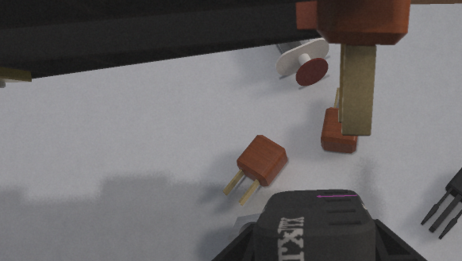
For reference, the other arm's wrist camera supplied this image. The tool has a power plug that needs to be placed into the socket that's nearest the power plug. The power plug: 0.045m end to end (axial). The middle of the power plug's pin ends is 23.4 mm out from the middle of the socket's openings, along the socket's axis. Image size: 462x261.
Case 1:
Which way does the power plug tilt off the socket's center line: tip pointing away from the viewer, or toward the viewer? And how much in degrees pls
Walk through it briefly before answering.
If it were straight, the power plug would be seen about 88° from end-on
It's seen about 77° from end-on
Its rear end leans 88 - 77 = 11° toward the viewer, so its tip points away from the viewer
Final answer: away, 11°

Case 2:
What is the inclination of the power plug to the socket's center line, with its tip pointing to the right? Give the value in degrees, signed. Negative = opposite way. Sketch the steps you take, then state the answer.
Tip at (353, 128)
20 mm back along its center line: (357, 36)
If it were straight, that would be at (351, 38)
The difference has a component of 5.6 px to the right
At about 4.58 px/mm, that's 5.6 / 4.58 = 1.2 mm
Its rear end leans asin(1.2 / 20) = 3° that way, so its tip points to the left
Final answer: -3

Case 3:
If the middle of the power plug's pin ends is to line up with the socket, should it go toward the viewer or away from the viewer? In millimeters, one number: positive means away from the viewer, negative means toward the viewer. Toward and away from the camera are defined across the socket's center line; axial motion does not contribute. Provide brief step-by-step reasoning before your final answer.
Tip at (353, 128), socket at (342, 216)
Gap along the axis ≈ 23.4 mm
Pushed straight in, it lands at (354, 225)
Its miss has a component of 9.3 px toward the viewer
Scale that way ≈ 1.03 px/mm
Offset = 9.3 / 1.03 = 9.0 mm
Final answer: 9.0

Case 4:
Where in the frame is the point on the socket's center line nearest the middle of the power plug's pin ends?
(340, 127)
